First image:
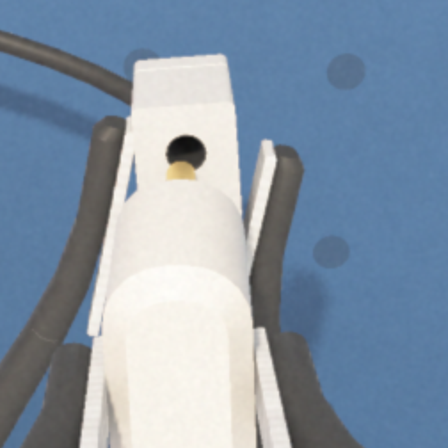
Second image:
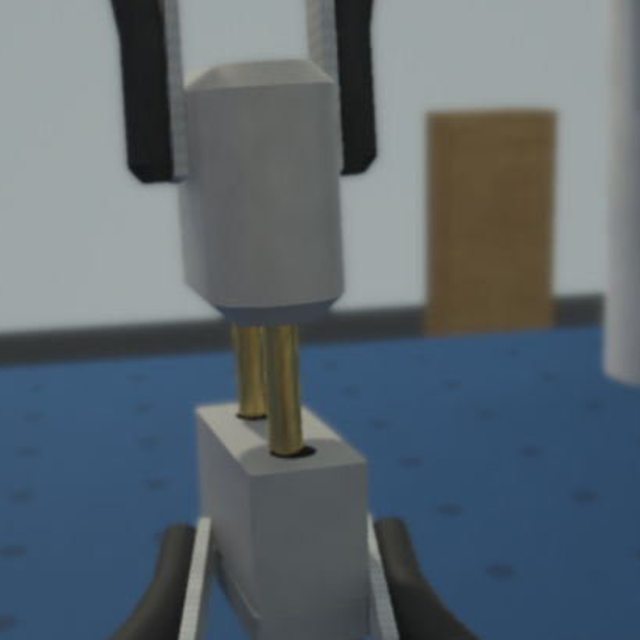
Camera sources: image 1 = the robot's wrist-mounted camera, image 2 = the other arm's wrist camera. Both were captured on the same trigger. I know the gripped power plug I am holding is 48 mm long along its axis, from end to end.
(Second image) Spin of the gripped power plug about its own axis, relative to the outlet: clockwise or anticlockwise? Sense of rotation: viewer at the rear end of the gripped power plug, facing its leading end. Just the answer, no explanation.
Clockwise
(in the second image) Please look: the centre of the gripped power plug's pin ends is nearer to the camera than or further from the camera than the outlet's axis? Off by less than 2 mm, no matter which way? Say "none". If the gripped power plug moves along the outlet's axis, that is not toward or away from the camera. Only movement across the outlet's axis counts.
Nearer
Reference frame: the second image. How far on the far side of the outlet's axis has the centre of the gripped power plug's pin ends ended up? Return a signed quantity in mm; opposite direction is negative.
-3.0
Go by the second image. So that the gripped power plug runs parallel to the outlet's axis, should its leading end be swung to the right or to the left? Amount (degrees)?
Left, 1°
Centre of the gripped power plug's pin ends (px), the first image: (183, 232)
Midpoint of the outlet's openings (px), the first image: (190, 212)
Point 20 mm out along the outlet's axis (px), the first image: (194, 273)
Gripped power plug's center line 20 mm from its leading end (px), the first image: (182, 295)
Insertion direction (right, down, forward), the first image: [-0.02, -0.32, 0.95]
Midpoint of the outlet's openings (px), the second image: (273, 432)
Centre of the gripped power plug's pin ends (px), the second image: (269, 430)
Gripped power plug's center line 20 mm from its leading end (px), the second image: (259, 283)
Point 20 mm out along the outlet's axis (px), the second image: (268, 287)
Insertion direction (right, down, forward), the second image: [0.04, 0.98, 0.18]
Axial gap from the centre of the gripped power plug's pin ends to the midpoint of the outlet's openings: 1.1 mm
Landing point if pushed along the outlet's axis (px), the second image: (269, 438)
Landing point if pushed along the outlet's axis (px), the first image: (183, 229)
